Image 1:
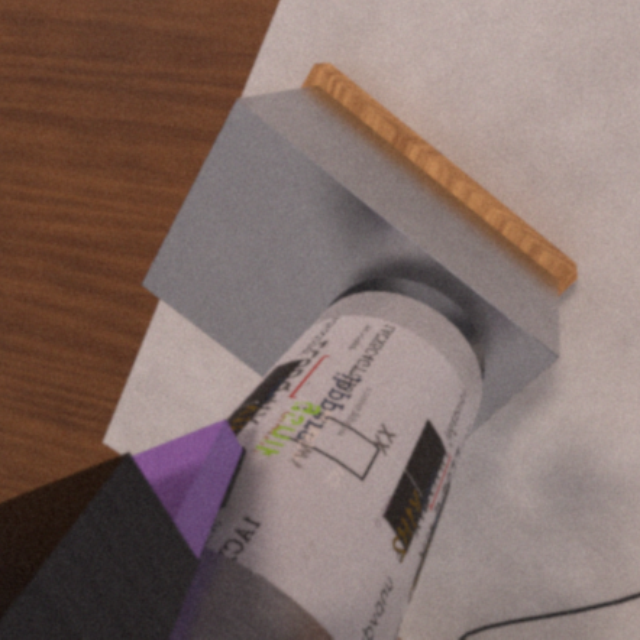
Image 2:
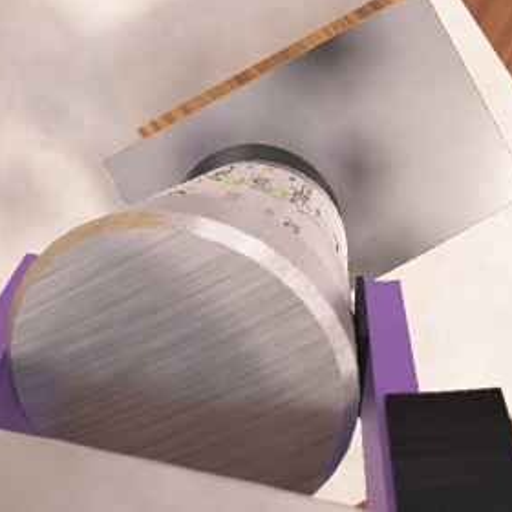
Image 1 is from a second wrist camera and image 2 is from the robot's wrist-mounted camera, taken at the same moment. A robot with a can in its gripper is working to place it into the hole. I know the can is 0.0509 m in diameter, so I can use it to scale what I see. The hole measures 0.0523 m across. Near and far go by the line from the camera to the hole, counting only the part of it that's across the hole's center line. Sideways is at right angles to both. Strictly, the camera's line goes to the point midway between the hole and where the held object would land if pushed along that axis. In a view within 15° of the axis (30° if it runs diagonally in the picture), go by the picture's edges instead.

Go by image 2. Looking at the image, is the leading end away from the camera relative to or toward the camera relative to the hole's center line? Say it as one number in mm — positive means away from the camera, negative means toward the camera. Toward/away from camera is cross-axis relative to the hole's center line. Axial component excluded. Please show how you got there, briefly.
Image 2: leading end at [258, 246], hole at [255, 227]
Image 1: leading end at [394, 368], hole at [398, 357]
Let g be the gap along the axis, d the offset away from image 2's camera, and s the offset to the right in image 2
s ≈ 2.6 mm
In image 2 it looks 5.0 mm out along the axis: 0.31 g + 0.95 d - 0.02 s = 5.0
In image 1 it looks 3.1 mm out along the axis: 0.56 g - 0.39 d - 0.73 s = 3.1
Solving: g = 10.3 mm, d = 2.0 mm
So: +2.0

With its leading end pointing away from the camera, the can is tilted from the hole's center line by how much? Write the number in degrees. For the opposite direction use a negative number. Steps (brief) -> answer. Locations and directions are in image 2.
Leading end at [258, 246]
50 mm back along its center line: [229, 294]
If it were straight, that would be at [234, 319]
The difference has a component of 21.3 px toward the camera
At about 4.11 px/mm, that's 21.3 / 4.11 = 5.2 mm
Its back end leans asin(5.2 / 50) = 6° that way, so its leading end points away from the camera
So: +6

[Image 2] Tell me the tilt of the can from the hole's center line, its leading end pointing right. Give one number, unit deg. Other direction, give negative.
+3

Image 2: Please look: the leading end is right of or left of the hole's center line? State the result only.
Right
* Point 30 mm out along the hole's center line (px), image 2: [243, 260]
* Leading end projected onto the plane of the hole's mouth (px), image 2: [261, 235]
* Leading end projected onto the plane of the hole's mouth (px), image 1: [403, 350]
